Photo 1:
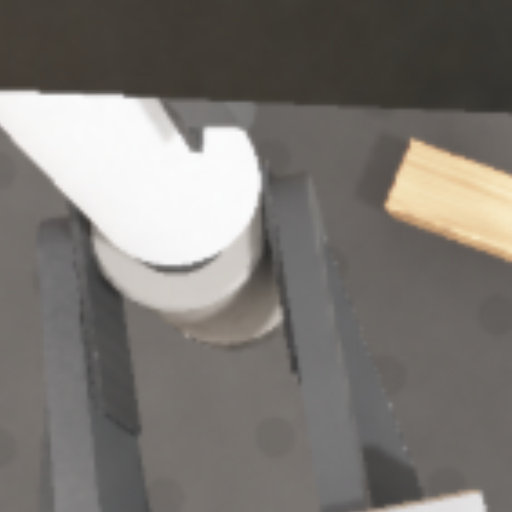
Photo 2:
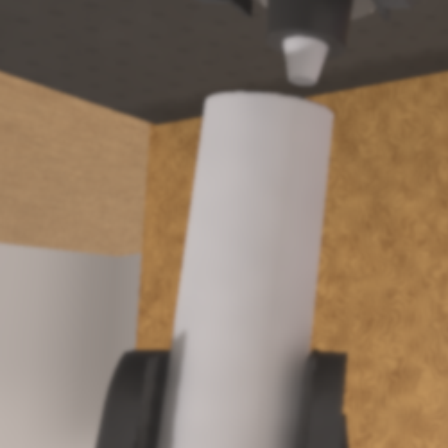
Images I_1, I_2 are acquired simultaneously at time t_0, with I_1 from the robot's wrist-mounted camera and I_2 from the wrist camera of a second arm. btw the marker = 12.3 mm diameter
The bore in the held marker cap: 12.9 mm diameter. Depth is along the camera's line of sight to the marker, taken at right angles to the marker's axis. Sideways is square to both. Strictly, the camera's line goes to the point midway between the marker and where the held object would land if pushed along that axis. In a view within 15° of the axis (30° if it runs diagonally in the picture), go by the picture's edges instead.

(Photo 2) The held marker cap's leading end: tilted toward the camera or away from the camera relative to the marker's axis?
toward
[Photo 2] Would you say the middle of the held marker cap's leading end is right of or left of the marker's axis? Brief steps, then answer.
Leading end at (271, 107), marker at (302, 81)
Gap along the axis ≈ 4.4 mm
Pushed straight on, it lands at (275, 78)
Its miss has a component of 27.4 px left
Scale that way ≈ 7.46 px/mm
Offset = 27.4 / 7.46 = 3.7 mm
=> left
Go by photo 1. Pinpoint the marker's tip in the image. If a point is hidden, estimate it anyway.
(147, 192)
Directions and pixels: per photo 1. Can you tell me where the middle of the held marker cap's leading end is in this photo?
(174, 183)
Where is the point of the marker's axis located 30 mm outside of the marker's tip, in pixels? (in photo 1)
(61, 107)
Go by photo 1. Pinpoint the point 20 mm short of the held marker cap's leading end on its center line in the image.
(127, 114)
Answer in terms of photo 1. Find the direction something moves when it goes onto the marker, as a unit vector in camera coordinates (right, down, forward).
[-0.05, 0.11, 0.99]
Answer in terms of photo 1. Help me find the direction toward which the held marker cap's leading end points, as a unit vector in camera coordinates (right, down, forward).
[-0.06, 0.17, 0.98]
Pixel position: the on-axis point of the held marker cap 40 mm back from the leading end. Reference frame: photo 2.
(235, 407)
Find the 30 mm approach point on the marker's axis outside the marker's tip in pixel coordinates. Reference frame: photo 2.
(279, 293)
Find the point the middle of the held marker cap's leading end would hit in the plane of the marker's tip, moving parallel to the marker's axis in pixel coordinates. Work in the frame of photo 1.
(184, 193)
